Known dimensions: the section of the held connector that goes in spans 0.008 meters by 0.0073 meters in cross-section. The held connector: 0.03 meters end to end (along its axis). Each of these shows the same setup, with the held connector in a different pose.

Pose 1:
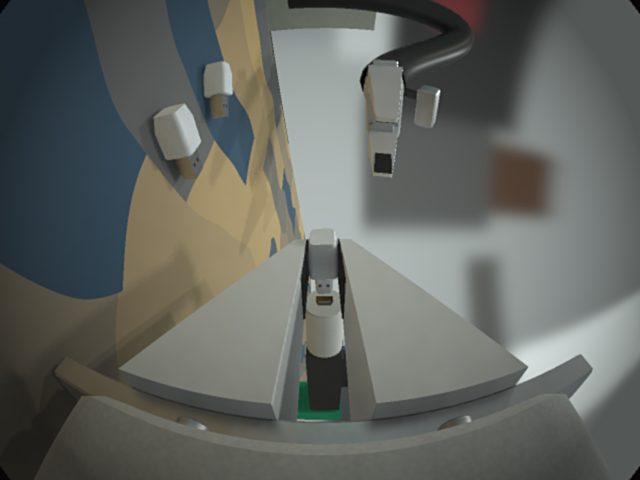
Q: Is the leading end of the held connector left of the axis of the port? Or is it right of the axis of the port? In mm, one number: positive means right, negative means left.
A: -0.1

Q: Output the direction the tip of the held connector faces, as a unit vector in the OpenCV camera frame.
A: [0.04, 0.79, 0.61]

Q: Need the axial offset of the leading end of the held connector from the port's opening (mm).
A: 9.5 mm

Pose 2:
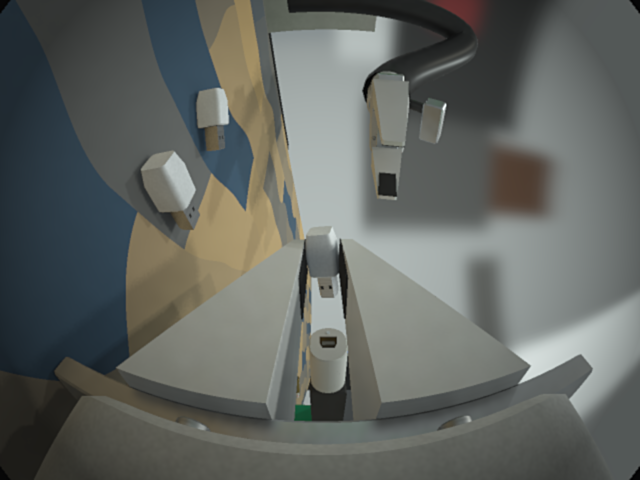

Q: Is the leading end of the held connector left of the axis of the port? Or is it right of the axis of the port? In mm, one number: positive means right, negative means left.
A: 0.1

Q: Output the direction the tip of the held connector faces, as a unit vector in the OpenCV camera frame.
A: [0.14, 0.93, 0.35]

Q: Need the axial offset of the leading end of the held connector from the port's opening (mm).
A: 27.6 mm

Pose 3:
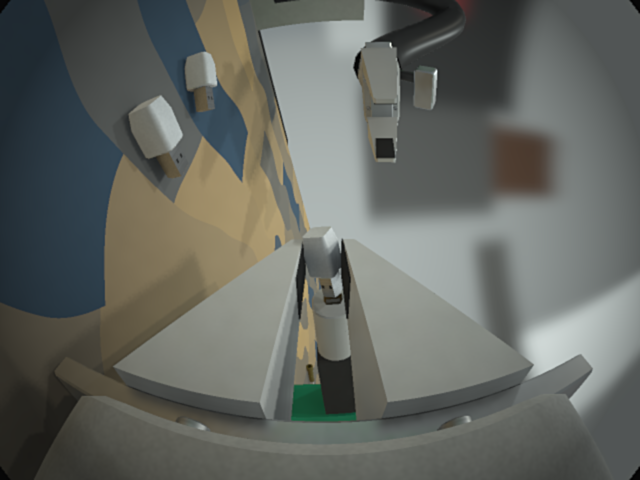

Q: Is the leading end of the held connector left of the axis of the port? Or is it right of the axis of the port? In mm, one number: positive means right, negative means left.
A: 0.0

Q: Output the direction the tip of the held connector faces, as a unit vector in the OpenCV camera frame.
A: [0.23, 0.89, 0.39]

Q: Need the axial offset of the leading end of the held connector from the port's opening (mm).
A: 2.7 mm

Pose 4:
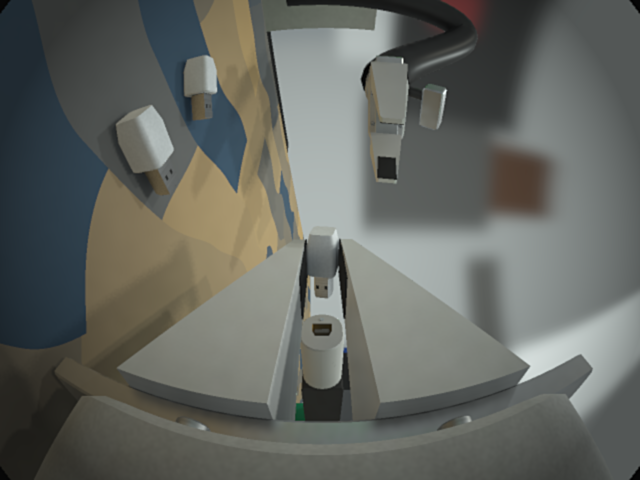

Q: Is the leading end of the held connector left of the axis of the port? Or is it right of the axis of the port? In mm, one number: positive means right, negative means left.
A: 0.7

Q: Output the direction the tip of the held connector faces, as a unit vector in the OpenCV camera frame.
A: [0.01, 0.93, 0.37]

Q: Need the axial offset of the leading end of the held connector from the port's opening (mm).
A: 11.9 mm

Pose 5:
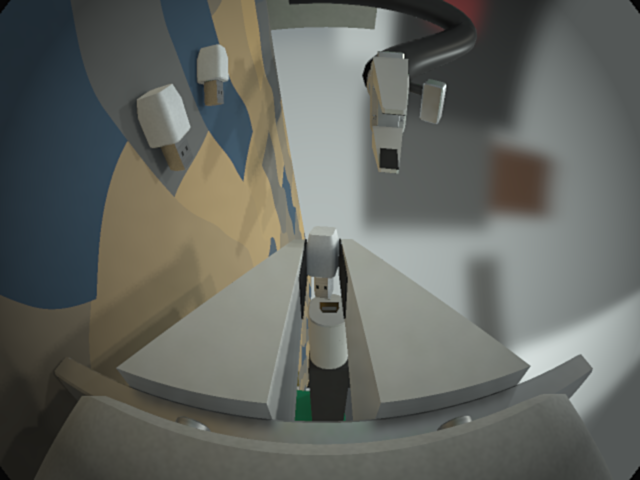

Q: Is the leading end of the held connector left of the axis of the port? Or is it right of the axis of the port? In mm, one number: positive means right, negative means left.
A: -2.7

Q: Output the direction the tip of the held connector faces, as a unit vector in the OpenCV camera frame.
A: [0.01, 0.93, 0.38]

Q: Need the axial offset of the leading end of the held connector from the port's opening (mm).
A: 4.5 mm

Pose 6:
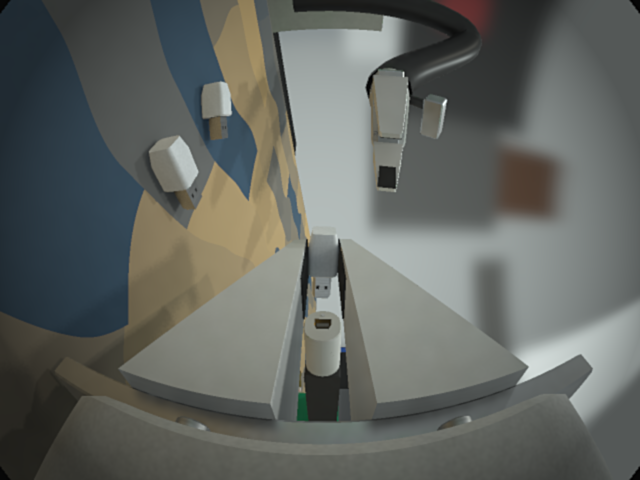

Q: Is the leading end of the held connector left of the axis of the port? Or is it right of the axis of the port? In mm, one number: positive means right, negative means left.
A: -0.5

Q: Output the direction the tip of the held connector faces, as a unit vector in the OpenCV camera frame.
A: [-0.04, 0.93, 0.36]

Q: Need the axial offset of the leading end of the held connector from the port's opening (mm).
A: 21.8 mm

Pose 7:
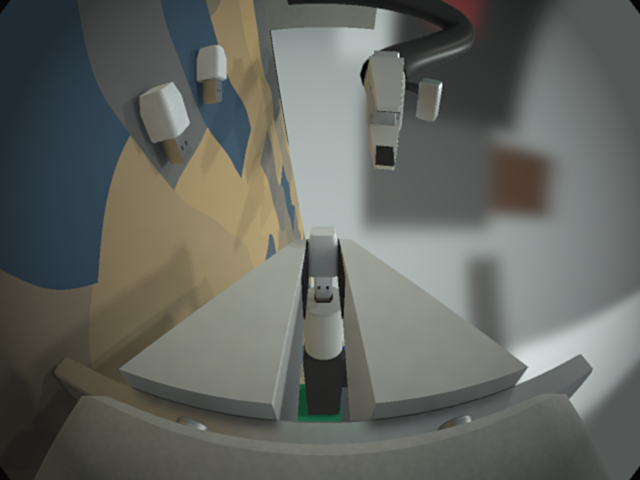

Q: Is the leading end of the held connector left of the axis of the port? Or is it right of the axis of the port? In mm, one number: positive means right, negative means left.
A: 0.0

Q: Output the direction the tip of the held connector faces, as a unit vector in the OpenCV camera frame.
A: [0.01, 0.93, 0.38]

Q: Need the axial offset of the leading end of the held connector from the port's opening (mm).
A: 2.3 mm

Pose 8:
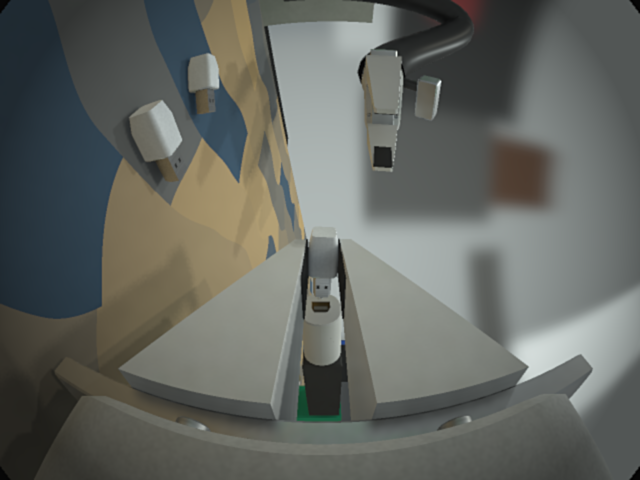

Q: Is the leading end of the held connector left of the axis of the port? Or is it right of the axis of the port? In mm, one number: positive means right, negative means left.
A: 0.6

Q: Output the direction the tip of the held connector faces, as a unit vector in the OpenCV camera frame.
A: [-0.03, 0.90, 0.43]

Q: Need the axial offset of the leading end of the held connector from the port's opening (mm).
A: 7.3 mm
